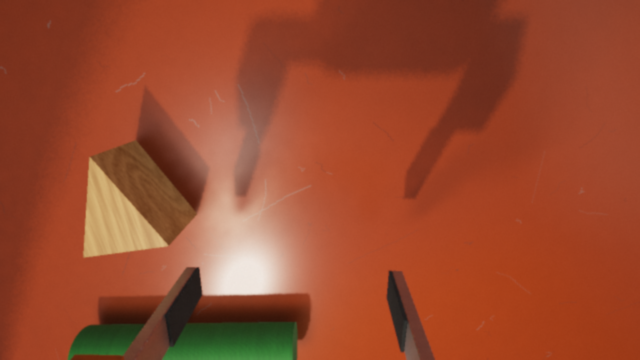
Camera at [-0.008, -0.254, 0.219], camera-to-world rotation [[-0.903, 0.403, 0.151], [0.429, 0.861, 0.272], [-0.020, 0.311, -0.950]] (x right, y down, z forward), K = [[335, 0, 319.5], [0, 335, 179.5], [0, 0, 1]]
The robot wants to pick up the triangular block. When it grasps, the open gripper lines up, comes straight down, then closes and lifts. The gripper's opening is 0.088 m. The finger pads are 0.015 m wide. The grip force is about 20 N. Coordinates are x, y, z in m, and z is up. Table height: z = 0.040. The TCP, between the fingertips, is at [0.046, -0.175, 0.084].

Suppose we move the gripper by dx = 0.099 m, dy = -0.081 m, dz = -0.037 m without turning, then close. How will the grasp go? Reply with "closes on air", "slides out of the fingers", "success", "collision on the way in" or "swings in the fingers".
collision on the way in

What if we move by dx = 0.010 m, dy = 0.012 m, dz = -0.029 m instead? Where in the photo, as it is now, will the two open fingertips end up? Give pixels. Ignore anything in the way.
[215, 272] and [370, 275]
